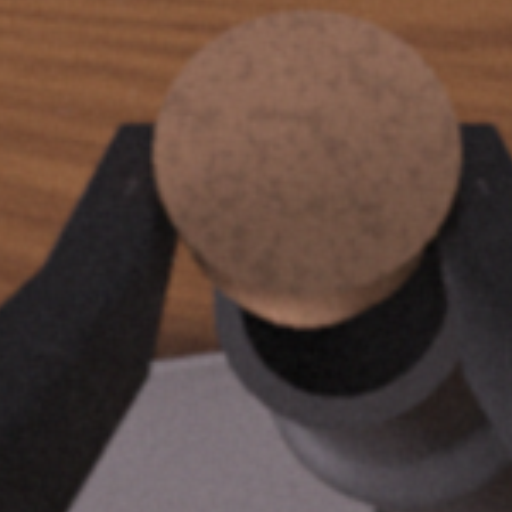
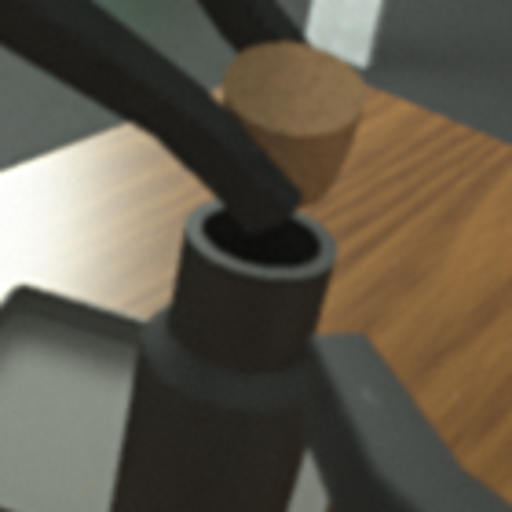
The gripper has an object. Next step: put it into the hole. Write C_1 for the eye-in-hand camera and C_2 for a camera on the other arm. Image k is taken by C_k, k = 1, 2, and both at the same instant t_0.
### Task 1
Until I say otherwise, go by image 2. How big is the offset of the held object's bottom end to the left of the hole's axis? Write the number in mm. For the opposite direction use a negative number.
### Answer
-1

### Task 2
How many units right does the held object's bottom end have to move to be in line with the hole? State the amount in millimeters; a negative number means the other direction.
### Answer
-1

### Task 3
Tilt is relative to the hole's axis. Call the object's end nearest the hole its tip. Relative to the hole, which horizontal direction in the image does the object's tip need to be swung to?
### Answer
Left

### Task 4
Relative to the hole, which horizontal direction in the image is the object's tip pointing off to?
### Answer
Right

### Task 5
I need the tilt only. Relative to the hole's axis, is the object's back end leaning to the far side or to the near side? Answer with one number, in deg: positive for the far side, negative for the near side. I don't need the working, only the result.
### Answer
-18

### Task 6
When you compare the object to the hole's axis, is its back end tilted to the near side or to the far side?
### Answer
near side

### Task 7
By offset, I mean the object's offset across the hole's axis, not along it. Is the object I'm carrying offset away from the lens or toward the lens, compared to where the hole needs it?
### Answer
It's offset toward the lens.

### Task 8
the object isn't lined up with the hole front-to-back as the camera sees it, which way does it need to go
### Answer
back, away from the camera
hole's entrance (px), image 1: (342, 282)
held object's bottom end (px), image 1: (307, 227)
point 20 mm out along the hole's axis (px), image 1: (287, 230)
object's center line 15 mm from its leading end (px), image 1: (307, 175)
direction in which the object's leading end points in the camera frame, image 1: [0.00, 0.50, 0.86]
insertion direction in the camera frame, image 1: [0.31, 0.47, 0.82]
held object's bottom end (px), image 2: (282, 173)
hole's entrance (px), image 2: (261, 236)
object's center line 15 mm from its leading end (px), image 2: (290, 117)
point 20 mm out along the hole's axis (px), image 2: (280, 151)
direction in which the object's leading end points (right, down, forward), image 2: [0.02, 0.70, 0.72]
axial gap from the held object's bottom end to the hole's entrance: 16 mm
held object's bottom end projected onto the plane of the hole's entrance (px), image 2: (267, 239)
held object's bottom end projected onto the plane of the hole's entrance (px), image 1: (348, 268)
